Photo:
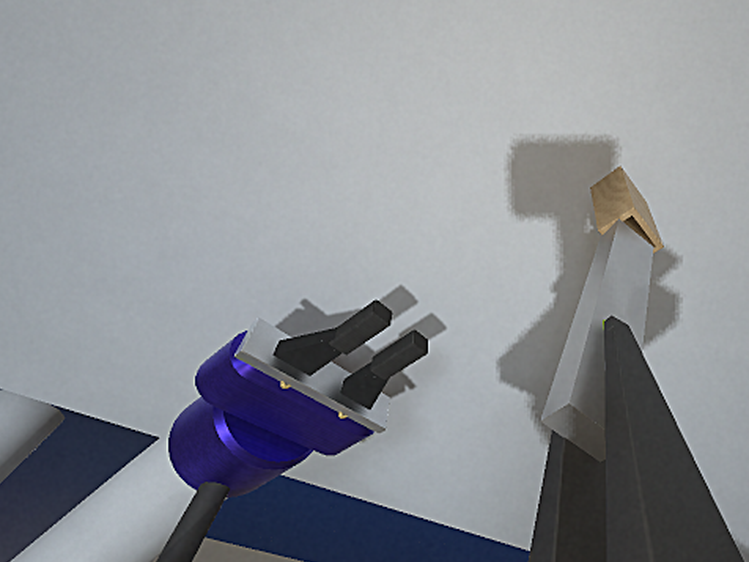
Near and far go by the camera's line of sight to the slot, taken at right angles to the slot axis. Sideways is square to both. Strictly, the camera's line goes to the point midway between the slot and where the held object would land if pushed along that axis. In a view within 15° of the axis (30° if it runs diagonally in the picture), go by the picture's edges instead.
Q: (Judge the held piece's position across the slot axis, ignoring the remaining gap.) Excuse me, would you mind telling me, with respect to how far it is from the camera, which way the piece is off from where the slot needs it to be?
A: Too near the camera
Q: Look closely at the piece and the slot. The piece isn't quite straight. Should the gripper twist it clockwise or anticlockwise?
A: clockwise
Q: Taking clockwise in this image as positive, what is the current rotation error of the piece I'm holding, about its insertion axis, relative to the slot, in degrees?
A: -15°
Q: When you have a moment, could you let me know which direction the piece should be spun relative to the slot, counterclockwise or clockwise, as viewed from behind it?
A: Clockwise
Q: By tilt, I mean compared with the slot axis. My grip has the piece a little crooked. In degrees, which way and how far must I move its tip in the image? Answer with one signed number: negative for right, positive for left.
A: 12°
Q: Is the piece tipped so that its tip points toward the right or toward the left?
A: Its tip points toward the right.
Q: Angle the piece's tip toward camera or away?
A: toward
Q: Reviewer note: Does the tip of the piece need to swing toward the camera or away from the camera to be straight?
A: The tip needs to swing 9° toward the camera.
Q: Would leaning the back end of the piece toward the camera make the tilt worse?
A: Yes
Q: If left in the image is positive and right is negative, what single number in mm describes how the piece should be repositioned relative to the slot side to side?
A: -1.9 mm
